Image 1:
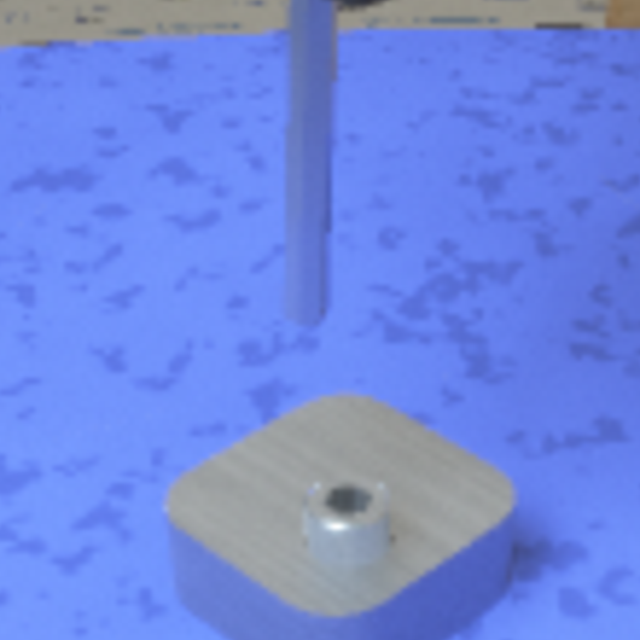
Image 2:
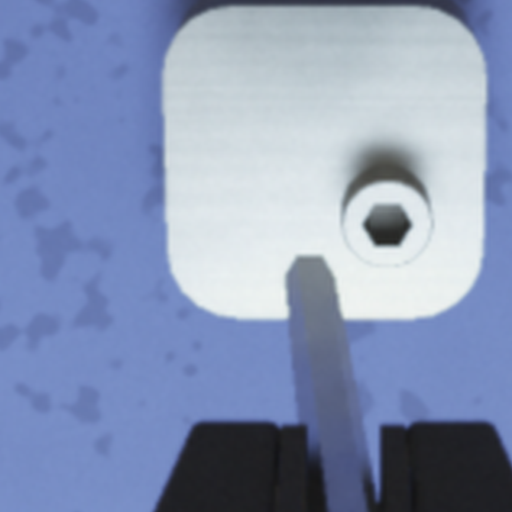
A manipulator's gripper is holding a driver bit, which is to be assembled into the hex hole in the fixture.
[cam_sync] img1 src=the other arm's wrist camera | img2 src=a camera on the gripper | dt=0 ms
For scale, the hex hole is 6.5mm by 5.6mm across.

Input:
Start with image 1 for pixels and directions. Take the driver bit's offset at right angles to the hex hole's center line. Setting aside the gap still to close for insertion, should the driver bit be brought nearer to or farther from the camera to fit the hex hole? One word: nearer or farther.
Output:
nearer
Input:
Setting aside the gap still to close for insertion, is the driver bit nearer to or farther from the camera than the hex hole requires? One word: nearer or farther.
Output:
farther
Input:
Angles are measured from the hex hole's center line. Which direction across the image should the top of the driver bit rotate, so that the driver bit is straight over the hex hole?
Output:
Left
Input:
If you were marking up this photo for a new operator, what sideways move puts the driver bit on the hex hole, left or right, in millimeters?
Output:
Right, 4.7 mm
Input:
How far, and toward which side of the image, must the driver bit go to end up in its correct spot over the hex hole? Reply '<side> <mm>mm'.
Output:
right 4.7mm
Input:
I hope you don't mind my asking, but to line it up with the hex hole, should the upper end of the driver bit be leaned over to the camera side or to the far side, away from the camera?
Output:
Far side
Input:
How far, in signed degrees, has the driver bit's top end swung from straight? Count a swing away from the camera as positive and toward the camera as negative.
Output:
-2°
